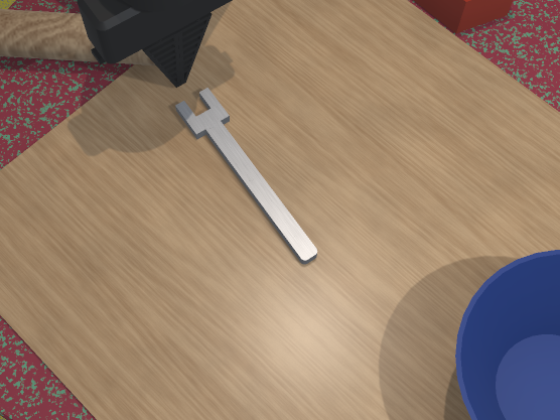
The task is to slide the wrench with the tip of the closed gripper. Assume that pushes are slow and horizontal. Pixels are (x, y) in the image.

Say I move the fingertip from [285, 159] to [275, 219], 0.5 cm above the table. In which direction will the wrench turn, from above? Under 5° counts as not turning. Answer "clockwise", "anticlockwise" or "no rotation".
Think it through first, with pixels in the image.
In the image, it goes mostly down.
The center of mass is at [243, 168].
The push's line passes right of the center of mass.
Pushing down, right of the center of mass, turns it clockwise.
Answer: clockwise
